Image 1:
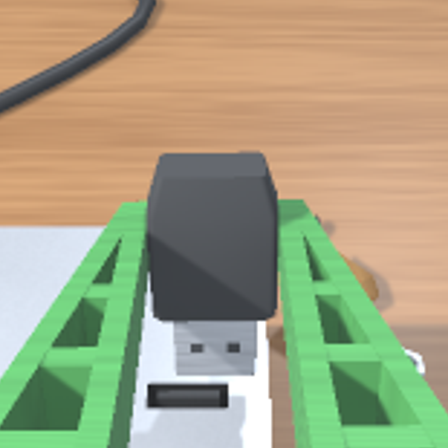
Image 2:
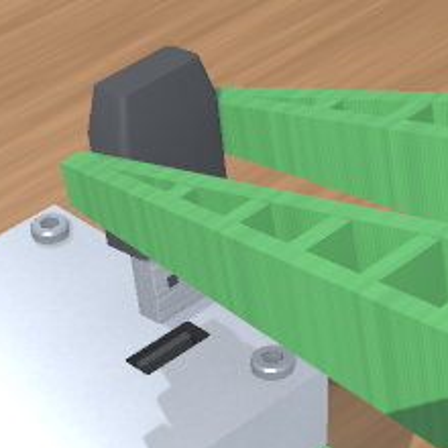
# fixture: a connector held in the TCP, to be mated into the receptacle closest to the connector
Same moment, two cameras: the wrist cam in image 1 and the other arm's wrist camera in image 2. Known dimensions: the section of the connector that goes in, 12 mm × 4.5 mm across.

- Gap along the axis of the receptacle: 5 mm
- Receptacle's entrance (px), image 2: x=168, y=347
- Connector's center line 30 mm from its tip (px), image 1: x=212, y=198
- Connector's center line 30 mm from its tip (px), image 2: x=151, y=107
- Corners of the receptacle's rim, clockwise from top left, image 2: x=123, y=360, x=187, y=320, x=211, y=334, x=147, y=375
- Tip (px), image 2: x=180, y=301
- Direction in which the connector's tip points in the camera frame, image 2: [0.15, 0.74, 0.65]
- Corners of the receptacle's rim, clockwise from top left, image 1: x=147, y=382, x=228, y=382, x=228, y=408, x=145, y=409
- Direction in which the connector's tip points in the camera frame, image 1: [0.01, 0.84, 0.54]
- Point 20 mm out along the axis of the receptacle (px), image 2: x=160, y=230

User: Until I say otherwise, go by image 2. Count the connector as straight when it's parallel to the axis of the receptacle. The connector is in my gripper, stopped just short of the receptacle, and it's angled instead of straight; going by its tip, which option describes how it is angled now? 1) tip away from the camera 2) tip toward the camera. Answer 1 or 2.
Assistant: 2

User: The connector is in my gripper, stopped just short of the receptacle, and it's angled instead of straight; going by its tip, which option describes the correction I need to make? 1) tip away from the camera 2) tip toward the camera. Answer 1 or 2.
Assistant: 1
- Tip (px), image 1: x=216, y=366

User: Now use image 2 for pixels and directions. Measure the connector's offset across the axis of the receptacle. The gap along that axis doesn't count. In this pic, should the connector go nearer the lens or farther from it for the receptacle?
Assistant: Nearer

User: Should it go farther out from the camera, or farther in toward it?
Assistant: Farther in toward the camera, 4 mm.

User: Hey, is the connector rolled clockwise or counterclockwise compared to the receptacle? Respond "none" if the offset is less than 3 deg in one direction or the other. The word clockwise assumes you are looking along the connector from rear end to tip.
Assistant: none

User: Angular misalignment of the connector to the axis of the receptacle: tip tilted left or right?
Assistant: Right
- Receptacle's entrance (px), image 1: x=187, y=395
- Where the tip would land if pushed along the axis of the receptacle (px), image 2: x=182, y=328
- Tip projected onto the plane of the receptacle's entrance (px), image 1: x=216, y=386

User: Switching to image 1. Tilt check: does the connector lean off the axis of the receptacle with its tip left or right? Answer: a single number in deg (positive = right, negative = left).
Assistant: 0

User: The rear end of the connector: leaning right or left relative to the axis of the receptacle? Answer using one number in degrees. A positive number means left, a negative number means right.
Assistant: 0
